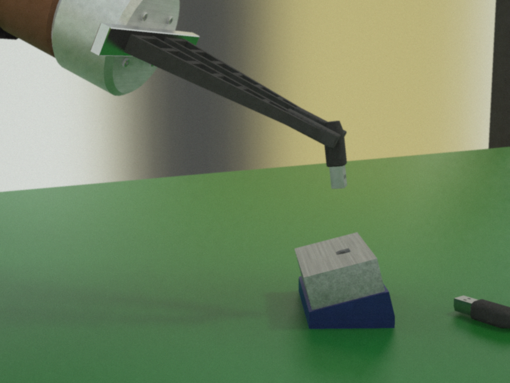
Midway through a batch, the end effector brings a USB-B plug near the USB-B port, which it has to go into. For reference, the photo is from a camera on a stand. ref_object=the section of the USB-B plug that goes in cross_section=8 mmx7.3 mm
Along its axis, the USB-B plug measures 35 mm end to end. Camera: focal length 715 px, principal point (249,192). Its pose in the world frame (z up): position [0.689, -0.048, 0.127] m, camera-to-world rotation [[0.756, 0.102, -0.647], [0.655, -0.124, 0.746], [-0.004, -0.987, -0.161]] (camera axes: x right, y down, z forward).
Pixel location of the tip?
(339,187)
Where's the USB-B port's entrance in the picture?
(343,251)
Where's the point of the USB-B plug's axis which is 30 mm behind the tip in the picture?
(333,131)
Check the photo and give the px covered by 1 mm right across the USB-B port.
1.9
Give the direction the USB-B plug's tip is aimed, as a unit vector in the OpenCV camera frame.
[0.12, 0.98, 0.14]
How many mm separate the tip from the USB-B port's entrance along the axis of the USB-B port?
34.8 mm
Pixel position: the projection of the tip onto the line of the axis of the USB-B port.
(327,190)
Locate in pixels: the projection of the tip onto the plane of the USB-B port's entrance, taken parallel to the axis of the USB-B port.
(354,248)
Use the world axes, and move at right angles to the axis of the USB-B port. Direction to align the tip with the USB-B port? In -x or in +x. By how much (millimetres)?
-x, 4.5 mm
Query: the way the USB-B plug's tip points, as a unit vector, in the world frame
[0.10, 0.06, -0.99]
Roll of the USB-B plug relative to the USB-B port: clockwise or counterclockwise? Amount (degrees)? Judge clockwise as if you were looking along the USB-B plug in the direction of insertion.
Hard to tell from this view: probably between 32° clockwise and 0°. I'd look again from closer, or from another side.
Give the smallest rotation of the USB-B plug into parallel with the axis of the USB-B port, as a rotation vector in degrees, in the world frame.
[6, -5, 0]
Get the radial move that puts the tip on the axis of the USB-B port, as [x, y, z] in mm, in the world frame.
[-4.5, -4.0, -1.6]
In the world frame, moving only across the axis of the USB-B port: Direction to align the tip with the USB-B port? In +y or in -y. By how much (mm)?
-y, 4.0 mm
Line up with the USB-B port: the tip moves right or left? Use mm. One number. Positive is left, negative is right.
6.2
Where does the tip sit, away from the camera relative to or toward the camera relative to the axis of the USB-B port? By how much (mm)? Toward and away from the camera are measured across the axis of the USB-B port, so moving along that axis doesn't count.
away, 0.6 mm
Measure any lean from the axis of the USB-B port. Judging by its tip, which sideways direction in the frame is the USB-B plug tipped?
Left
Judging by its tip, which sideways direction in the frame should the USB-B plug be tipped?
Right
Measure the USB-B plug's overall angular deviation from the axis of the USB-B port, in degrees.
8°
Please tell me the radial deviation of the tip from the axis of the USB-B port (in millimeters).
6.2 mm
